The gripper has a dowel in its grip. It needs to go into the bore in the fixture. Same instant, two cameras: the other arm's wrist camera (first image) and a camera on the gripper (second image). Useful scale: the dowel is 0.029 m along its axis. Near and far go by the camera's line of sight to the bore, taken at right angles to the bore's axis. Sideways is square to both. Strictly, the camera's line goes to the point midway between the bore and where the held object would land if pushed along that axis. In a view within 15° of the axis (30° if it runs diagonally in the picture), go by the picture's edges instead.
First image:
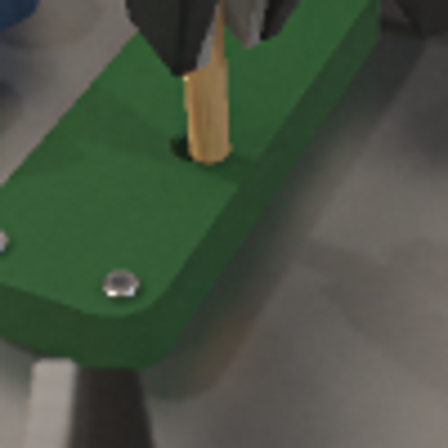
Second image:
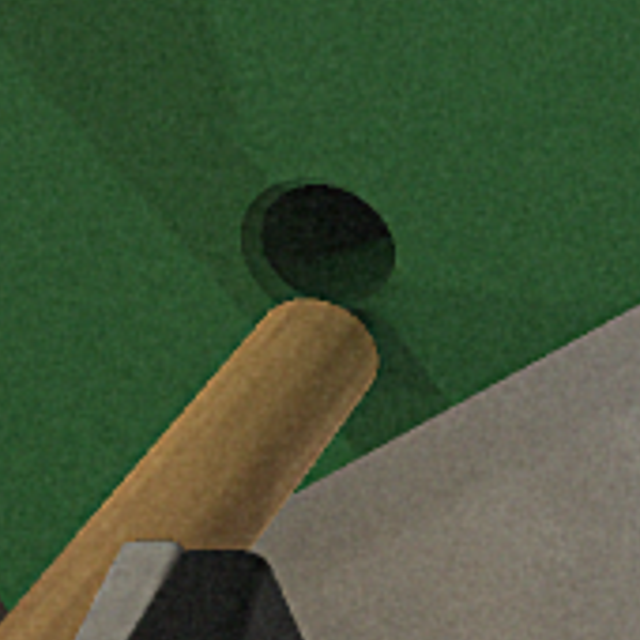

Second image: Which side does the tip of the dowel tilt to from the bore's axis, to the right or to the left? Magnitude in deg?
0.0 deg

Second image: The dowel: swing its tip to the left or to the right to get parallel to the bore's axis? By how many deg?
0.0 deg

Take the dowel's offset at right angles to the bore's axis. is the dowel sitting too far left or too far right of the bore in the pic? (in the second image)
too far right

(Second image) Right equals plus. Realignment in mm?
-2.8 mm

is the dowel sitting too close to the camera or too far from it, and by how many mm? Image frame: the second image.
too far from the camera, 3.5 mm

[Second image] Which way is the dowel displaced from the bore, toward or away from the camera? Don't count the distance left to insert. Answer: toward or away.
away
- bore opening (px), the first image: x=195, y=143
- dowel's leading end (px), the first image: x=210, y=154
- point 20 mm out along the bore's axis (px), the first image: x=187, y=33
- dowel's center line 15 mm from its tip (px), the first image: x=205, y=71
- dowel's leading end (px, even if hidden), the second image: x=323, y=344
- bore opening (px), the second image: x=322, y=251
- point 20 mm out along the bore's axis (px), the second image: x=125, y=480
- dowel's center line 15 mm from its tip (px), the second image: x=184, y=519
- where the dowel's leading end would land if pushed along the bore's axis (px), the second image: x=332, y=332
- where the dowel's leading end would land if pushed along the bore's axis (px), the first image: x=210, y=160

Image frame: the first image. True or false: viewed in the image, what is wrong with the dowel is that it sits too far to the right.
True

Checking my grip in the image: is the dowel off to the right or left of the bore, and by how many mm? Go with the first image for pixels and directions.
Right, 2.0 mm
